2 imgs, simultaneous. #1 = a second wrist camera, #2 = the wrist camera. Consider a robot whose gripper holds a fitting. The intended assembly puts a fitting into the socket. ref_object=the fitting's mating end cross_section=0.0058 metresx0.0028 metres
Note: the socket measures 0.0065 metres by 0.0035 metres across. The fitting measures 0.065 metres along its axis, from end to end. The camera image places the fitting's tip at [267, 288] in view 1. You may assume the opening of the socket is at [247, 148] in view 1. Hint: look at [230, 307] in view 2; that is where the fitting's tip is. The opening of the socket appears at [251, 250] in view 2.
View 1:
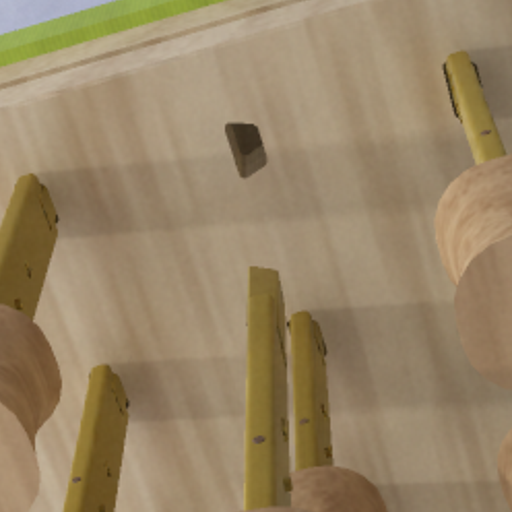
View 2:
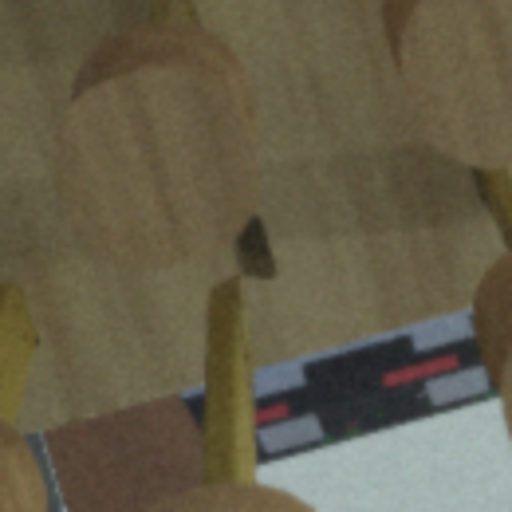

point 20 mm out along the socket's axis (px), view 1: [245, 218]
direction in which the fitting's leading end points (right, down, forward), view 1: [0.00, -0.48, 0.88]
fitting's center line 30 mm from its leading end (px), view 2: [230, 459]
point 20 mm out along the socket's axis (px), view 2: [254, 322]
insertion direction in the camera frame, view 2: [0.01, -0.14, 0.99]
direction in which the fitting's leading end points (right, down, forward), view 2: [0.01, -0.14, 0.99]
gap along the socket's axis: 27.3 mm
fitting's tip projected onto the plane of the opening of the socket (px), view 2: [229, 210]
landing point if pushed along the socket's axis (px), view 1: [266, 182]
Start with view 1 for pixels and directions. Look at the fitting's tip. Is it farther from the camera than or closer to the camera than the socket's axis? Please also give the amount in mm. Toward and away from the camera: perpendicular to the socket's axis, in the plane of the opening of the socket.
farther, 3.9 mm
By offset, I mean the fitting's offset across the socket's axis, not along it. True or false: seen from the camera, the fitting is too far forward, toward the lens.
False
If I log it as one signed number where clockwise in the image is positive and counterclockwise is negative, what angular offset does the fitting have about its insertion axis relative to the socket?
6°
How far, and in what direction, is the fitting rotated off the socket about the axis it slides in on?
6 degrees clockwise
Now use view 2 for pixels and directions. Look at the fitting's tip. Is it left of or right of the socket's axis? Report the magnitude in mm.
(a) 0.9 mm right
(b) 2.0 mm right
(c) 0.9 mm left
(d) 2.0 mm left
d
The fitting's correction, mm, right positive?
2.0 mm
